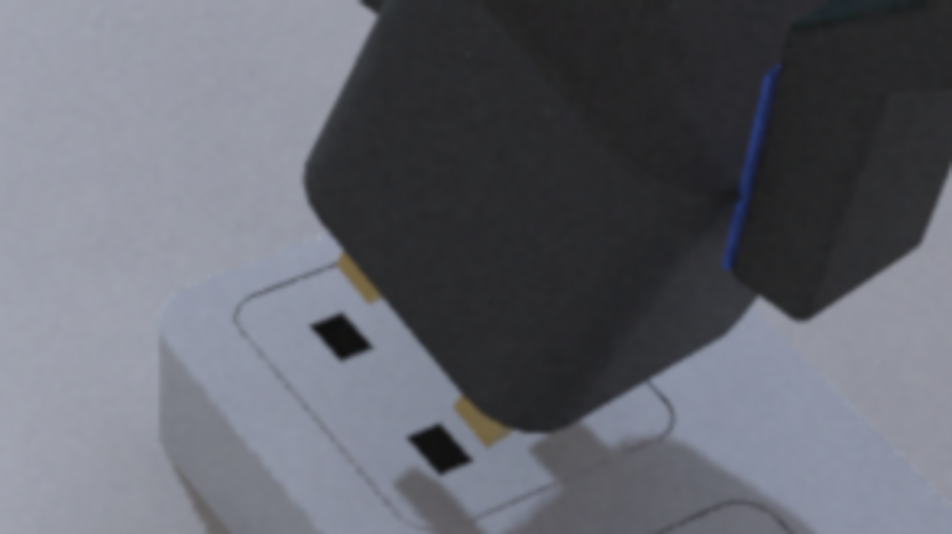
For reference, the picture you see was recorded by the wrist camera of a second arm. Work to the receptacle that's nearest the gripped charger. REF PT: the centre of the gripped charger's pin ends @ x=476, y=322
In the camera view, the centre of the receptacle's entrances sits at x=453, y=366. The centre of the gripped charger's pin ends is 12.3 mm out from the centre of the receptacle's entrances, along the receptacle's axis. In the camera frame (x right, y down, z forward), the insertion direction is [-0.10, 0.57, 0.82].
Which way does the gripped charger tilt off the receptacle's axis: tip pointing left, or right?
left
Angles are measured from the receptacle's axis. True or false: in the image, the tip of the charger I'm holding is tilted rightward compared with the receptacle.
False
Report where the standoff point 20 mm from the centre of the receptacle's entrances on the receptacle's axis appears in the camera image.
x=469, y=240
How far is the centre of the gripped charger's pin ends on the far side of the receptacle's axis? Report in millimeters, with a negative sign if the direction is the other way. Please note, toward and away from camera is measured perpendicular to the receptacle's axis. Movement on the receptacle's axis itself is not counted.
-5.2
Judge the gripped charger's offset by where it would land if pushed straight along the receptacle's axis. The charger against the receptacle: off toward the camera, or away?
toward the camera
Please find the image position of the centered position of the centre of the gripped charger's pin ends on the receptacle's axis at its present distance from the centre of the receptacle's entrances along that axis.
x=463, y=290
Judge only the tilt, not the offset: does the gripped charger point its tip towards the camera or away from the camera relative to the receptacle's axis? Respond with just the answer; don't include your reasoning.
away
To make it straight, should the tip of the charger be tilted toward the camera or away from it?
The tip should be tilted 7.5° toward the camera.
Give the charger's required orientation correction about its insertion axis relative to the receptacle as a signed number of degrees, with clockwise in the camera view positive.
10.1°
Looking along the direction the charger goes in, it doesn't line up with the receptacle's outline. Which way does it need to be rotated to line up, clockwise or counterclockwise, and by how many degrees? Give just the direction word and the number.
clockwise 10.1
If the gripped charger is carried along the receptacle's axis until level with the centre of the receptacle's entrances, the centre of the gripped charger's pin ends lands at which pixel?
x=466, y=397
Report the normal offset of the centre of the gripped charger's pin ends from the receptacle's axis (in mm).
5.6
